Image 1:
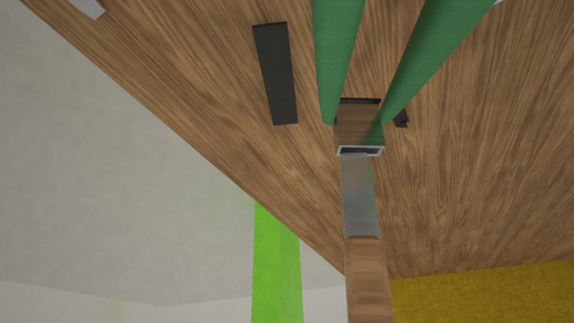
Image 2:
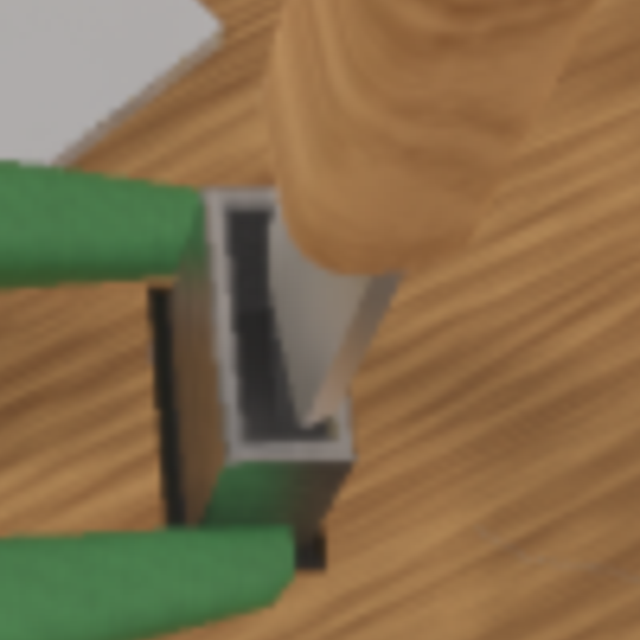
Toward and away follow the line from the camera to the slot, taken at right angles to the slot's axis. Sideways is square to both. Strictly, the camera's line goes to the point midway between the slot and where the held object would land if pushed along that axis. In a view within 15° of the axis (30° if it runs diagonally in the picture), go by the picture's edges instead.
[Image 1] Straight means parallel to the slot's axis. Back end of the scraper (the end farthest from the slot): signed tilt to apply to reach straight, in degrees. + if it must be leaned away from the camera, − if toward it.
2.1°

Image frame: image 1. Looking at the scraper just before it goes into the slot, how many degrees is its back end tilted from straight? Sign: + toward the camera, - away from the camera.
+2.1°

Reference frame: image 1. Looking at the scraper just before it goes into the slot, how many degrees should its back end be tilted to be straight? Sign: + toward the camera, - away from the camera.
-2.1°

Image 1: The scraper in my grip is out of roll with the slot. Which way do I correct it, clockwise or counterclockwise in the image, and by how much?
Clockwise, by 6.8°.

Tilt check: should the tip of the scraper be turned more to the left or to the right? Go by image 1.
left

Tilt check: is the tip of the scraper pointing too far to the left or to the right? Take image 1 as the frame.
right

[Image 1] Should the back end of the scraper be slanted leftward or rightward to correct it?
It should be slanted rightward.

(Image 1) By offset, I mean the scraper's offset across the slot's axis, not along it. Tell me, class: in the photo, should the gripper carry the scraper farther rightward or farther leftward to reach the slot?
It should carry it farther rightward.
